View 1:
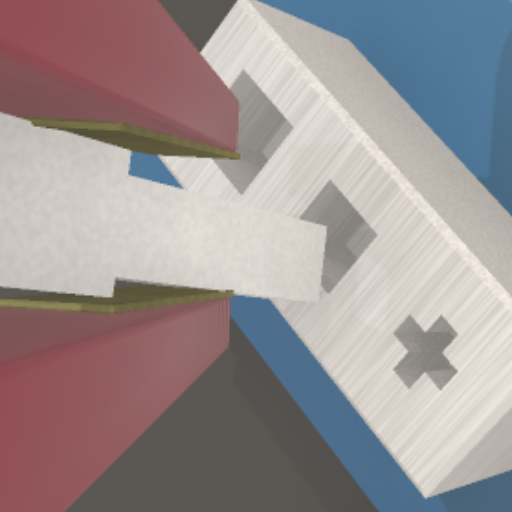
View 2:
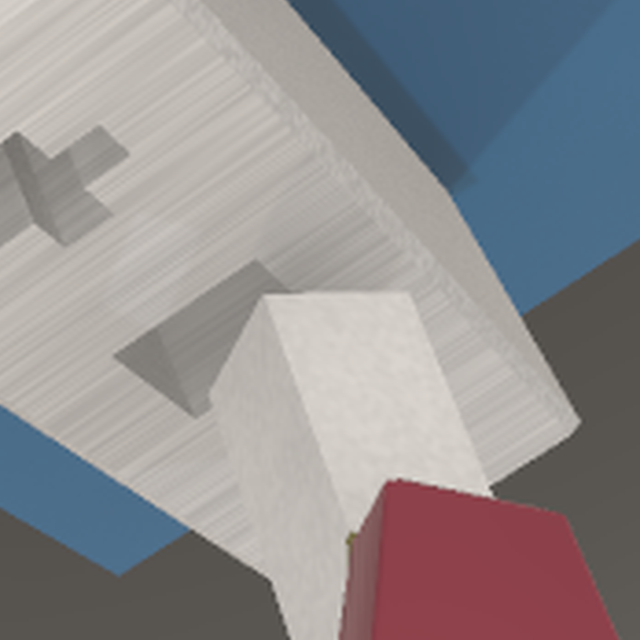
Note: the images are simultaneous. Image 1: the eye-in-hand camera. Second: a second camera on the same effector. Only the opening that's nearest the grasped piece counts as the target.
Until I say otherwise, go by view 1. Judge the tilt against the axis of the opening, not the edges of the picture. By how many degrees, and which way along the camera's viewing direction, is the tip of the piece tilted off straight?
3° away from the camera
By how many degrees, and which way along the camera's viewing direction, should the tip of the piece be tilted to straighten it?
3° toward the camera
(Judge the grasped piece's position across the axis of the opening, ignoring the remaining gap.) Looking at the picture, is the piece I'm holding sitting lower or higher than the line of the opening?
lower
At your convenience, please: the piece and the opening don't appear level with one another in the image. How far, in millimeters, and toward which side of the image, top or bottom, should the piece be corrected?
Toward the top, 4 mm
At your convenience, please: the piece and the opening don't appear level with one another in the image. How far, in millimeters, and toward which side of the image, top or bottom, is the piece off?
Toward the bottom, 4 mm
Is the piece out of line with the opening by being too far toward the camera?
No
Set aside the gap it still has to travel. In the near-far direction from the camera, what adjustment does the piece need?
Move it nearer the camera.
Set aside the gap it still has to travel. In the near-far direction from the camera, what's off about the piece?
It's too far from the camera.
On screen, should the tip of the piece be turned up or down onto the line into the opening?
up
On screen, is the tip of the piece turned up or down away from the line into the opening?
down
